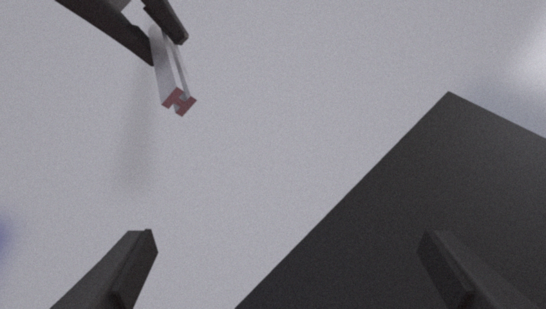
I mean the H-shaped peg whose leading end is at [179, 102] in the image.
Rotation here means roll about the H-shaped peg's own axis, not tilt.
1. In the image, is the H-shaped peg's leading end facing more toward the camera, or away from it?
toward

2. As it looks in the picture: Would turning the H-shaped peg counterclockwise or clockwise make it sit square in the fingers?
clockwise
